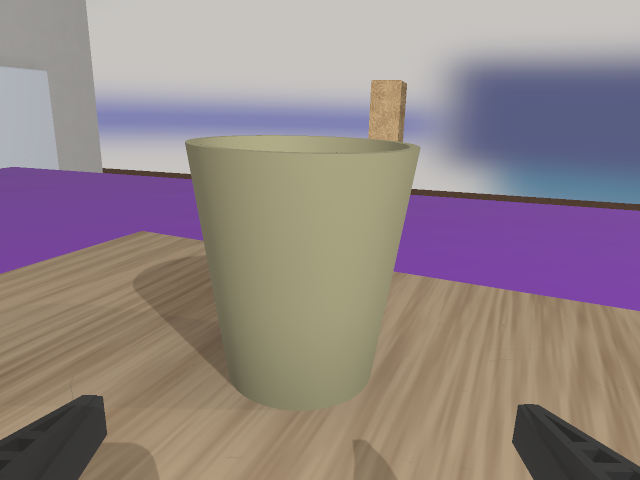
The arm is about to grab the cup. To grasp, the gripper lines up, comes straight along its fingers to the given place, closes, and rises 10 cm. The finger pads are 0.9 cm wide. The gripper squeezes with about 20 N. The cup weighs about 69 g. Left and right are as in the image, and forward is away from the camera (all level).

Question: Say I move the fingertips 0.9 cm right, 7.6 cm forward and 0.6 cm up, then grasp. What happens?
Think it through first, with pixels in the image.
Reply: Open fingertips: (225, 265) and (457, 271)
Their height above the table: 4.8 cm
Way in: a finger hits the cup at (219, 262).
Answer: A finger hits the cup on the way in.
